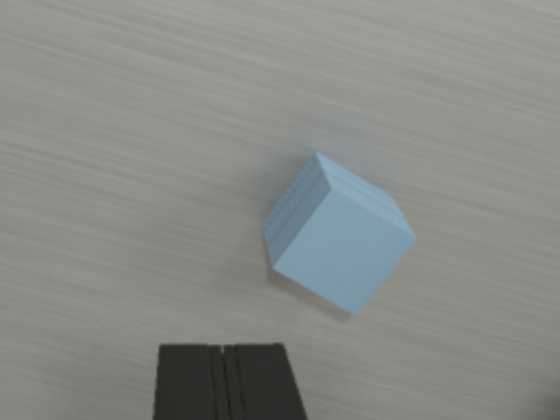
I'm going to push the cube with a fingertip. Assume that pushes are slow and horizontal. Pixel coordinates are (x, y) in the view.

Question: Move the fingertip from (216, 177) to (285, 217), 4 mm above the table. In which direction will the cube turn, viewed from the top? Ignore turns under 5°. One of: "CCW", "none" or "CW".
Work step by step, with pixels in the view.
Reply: In the view, it goes mostly right.
The center of mass is at (334, 231). Projected to the push's height, it's at (328, 216).
The push's line passes below the center of mass.
Pushing right, below the center of mass, turns it counterclockwise.
Answer: CCW
